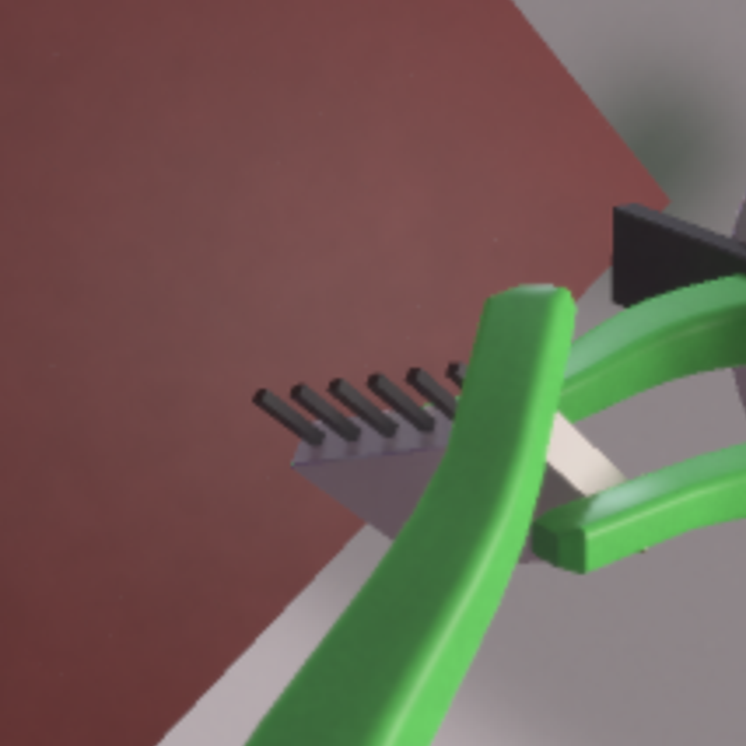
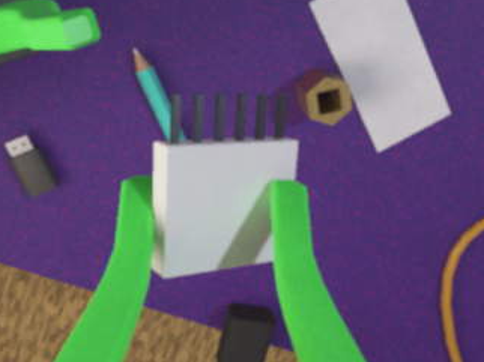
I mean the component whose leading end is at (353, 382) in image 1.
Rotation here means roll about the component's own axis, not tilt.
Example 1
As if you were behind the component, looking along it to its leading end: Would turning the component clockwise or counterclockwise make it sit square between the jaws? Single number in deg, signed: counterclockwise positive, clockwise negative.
29

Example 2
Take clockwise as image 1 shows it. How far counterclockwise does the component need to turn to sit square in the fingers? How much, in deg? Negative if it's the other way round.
-29

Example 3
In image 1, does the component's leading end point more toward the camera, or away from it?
Toward
